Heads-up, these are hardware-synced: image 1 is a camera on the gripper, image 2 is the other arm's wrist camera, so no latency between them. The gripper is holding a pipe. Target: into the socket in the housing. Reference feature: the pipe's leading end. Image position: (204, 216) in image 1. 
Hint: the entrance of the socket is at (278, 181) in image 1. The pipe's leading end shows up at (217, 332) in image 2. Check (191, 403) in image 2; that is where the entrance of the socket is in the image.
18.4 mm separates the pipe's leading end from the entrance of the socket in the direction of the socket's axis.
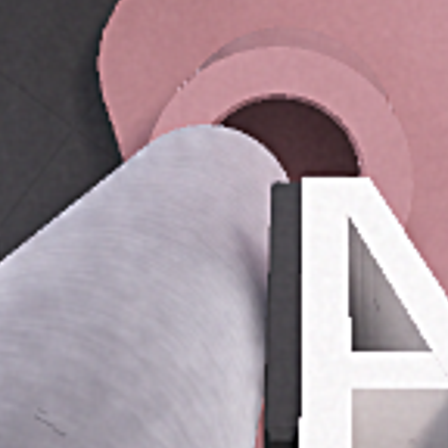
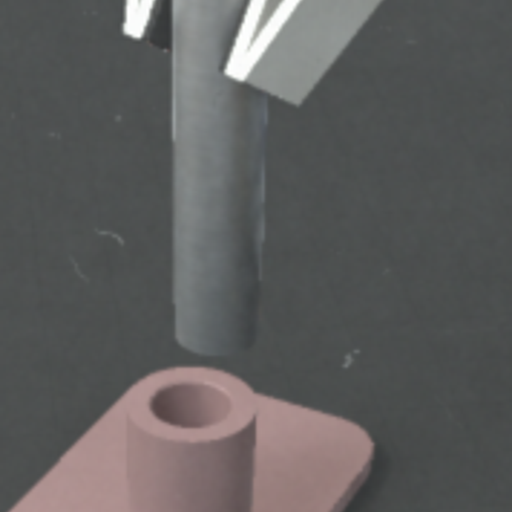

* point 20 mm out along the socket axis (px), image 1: (273, 212)
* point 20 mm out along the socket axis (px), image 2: (192, 313)
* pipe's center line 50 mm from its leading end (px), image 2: (220, 68)
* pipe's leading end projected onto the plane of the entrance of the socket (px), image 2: (214, 414)
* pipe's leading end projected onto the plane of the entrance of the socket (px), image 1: (216, 187)
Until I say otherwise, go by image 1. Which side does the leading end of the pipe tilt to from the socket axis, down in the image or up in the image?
down
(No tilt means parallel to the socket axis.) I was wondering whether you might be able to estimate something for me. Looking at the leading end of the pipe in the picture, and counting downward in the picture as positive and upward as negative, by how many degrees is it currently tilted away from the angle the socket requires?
+2°
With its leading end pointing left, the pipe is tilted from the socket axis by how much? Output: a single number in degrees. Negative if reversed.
-1
